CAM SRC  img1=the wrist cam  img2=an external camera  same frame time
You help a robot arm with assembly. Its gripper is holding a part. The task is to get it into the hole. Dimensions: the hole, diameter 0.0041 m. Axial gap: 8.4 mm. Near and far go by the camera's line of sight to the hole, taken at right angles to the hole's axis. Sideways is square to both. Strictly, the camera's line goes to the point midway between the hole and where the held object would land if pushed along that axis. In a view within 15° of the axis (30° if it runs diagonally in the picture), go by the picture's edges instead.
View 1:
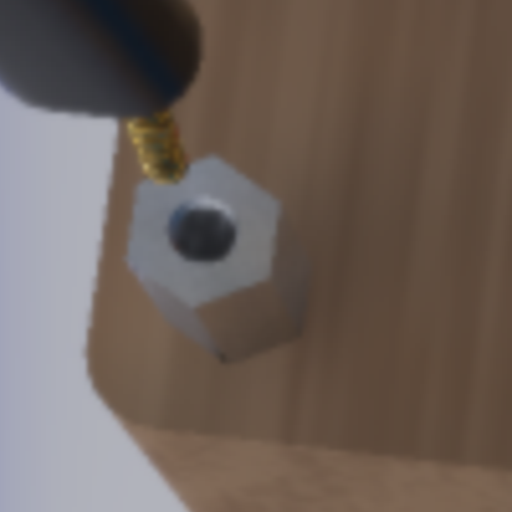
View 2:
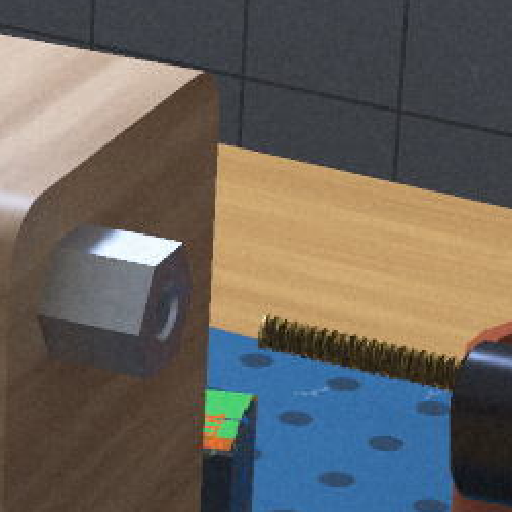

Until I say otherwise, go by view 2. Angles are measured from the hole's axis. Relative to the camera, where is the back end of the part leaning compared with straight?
Away from the camera

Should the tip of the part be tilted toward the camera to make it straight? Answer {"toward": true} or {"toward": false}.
{"toward": false}

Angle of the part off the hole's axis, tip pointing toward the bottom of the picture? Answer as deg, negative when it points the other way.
-1.3

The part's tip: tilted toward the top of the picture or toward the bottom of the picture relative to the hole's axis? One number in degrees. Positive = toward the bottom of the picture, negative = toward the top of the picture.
-1.3
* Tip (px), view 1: (166,167)
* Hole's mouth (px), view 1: (203,230)
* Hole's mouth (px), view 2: (166,310)
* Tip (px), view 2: (261,331)
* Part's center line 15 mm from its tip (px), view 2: (440,372)
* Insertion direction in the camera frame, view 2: [-0.92, -0.20, 0.32]
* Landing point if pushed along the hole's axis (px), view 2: (166,311)
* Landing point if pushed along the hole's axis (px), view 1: (203,231)

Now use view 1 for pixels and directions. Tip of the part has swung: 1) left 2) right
1

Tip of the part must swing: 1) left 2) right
2
